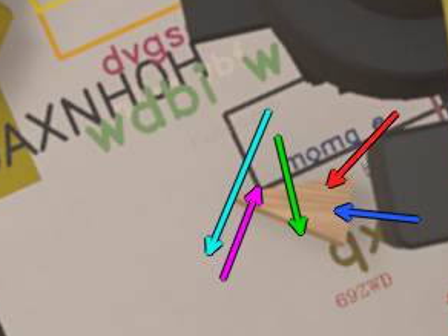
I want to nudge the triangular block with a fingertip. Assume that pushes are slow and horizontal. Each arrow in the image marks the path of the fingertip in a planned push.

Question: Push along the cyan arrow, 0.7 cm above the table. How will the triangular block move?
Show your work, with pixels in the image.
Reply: The push goes from (268, 111) to (209, 252).
In the image, it goes mostly down.
The center of mass is at (308, 207).
The push's line passes left of the center of mass.
Pushing down, left of the center of mass, turns it counterclockwise.
Answer: It slides, and turns counterclockwise by about 35° (seen from above).
